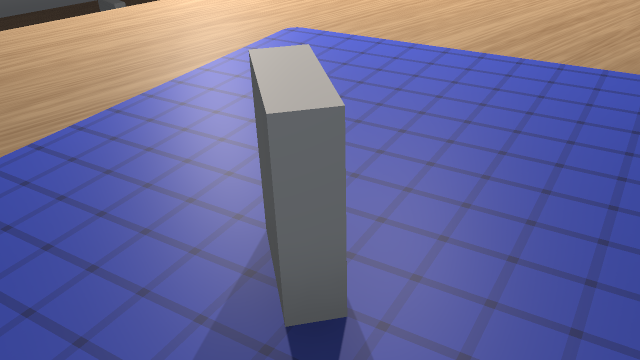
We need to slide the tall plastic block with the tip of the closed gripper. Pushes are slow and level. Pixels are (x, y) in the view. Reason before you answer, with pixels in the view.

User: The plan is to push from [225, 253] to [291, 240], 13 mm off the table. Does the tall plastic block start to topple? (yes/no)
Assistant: Center of mass: [297, 181]
The push is 13 mm up, and the edge of the base is 12 mm past the center of mass.
Tipping takes table friction over about 0.9, and most tables have less.
Answer: no
